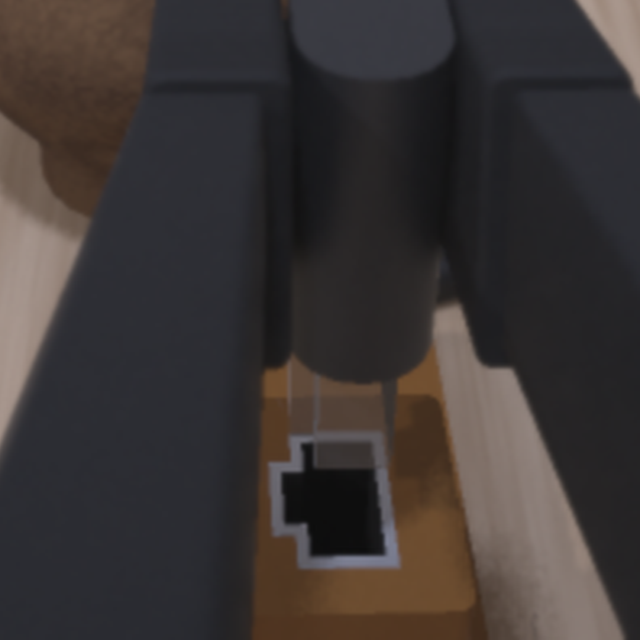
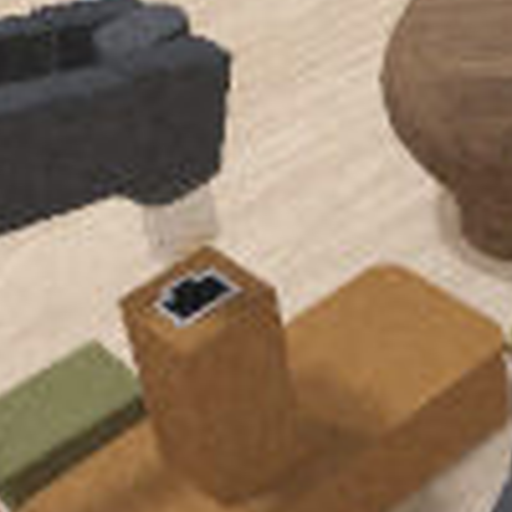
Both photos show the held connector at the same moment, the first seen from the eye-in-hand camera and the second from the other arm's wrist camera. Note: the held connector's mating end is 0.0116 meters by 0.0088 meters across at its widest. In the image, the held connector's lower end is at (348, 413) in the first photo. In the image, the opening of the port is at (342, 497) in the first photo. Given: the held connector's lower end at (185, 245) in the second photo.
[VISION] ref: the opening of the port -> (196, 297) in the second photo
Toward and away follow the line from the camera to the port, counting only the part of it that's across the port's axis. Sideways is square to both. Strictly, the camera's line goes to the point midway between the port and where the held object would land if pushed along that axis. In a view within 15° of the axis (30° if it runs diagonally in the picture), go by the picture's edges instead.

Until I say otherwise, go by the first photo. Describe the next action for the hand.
It's lined up and straight, so push it straight in.
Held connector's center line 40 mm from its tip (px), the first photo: (365, 76)
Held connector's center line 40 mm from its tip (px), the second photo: (147, 60)
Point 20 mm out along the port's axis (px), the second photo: (178, 213)
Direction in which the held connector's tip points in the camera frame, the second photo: [-0.01, 0.79, 0.61]
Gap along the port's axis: 13 mm
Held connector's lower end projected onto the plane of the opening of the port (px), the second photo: (197, 297)
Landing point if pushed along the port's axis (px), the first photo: (343, 497)
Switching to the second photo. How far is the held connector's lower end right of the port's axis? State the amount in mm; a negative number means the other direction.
0
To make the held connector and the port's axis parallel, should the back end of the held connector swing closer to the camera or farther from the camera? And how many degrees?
0 degrees
